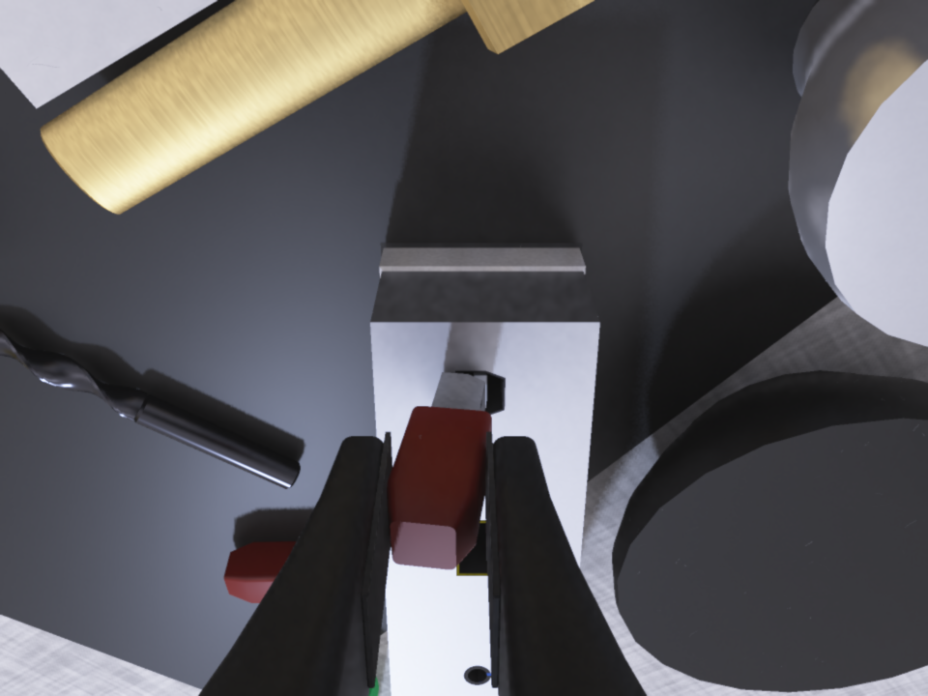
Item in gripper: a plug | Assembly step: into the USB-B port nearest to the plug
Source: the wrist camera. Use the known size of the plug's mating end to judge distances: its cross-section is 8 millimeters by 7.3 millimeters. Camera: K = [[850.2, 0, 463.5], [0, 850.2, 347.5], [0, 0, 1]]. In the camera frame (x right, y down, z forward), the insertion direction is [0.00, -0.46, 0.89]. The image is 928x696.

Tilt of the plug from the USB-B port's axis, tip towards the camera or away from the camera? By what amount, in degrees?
3° towards
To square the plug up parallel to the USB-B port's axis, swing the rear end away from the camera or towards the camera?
towards
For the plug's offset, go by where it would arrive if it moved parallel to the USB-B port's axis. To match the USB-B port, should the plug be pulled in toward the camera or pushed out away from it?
Pushed out
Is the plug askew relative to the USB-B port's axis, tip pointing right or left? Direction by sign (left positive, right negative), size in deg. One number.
-9
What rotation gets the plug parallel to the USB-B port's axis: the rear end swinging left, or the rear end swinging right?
right
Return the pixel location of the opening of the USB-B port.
[480, 394]
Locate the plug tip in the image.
[463, 392]
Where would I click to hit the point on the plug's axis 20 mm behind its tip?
[444, 467]
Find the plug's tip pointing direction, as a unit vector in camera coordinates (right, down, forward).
[0.15, -0.51, 0.85]
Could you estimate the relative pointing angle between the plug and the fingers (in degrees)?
9
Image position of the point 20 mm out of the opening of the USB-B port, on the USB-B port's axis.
[482, 462]
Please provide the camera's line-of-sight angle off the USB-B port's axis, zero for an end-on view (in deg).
31
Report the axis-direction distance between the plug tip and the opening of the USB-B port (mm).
0.9
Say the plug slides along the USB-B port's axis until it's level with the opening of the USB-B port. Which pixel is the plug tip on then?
[463, 390]
